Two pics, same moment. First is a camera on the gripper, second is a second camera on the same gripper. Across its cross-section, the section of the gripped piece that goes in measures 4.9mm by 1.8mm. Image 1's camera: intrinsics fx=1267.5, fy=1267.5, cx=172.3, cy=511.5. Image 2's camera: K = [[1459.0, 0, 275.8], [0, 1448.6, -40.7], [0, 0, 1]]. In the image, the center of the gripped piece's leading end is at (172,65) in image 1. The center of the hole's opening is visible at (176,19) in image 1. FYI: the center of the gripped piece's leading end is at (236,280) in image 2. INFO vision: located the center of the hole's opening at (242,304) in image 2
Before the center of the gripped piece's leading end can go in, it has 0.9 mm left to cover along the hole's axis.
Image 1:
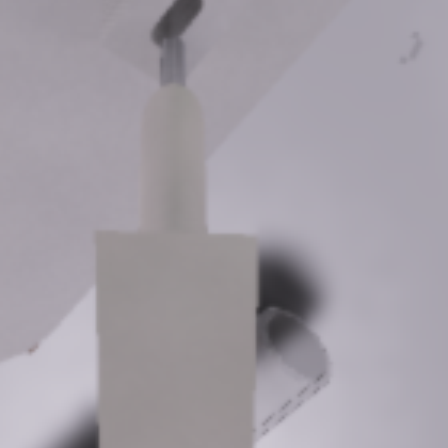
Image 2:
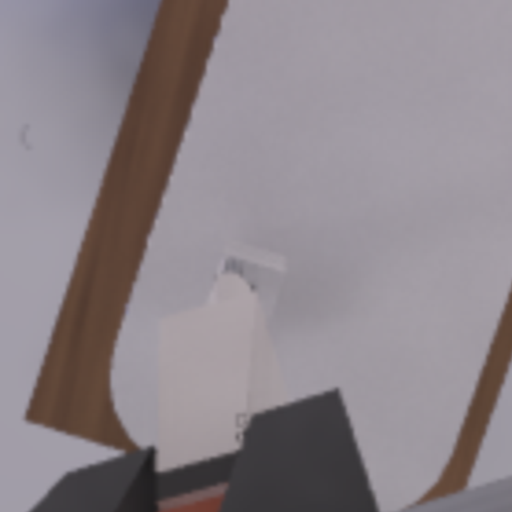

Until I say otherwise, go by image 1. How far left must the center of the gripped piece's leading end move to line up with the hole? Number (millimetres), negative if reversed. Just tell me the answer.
-0.3
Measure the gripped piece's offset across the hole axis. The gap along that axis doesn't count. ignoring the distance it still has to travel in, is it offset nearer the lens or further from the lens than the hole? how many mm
further from the lens, 3.1 mm
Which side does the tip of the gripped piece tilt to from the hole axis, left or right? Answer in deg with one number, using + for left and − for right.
0
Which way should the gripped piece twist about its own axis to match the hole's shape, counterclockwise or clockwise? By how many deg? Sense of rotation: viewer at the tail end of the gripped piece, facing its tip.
Clockwise, 34 degrees
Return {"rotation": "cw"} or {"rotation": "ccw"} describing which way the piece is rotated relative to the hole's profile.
{"rotation": "ccw"}
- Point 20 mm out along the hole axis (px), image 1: (177,193)
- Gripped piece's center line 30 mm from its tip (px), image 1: (172,352)
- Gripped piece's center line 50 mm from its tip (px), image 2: (221,486)
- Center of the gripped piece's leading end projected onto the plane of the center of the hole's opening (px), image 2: (236,278)
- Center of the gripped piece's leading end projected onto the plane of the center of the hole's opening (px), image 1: (172,58)
